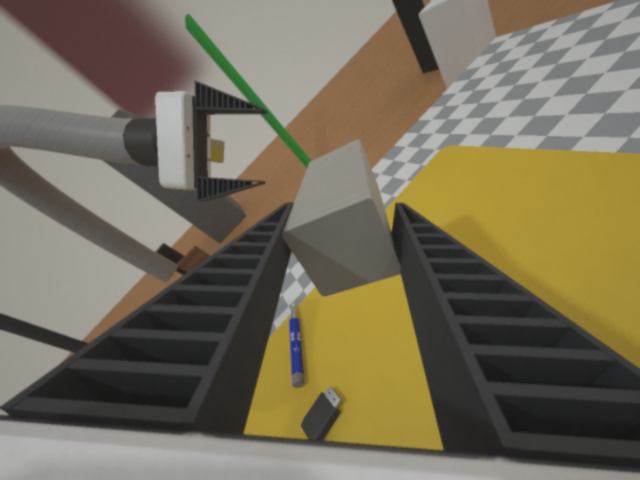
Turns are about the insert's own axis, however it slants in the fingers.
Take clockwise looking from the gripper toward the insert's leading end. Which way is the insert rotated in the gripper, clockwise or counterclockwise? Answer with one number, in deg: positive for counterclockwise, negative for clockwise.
24.3
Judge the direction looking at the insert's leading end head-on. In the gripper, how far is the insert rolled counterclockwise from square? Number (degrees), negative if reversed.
-24.3
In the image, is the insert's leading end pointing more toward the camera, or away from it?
away
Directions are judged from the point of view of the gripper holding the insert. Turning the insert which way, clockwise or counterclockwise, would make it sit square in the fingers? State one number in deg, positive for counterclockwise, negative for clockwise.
-24.3
